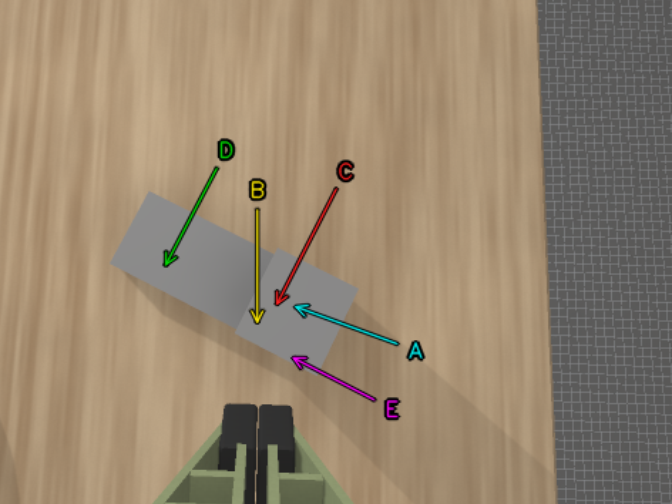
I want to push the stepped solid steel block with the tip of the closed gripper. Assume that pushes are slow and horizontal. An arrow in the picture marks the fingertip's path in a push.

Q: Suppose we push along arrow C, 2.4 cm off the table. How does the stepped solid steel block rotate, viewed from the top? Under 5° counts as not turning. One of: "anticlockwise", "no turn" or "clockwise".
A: clockwise

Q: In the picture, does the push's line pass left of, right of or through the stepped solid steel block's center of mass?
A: Right of it

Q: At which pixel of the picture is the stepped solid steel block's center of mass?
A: (257, 292)

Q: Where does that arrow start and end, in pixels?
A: From (336, 188) to (276, 303)
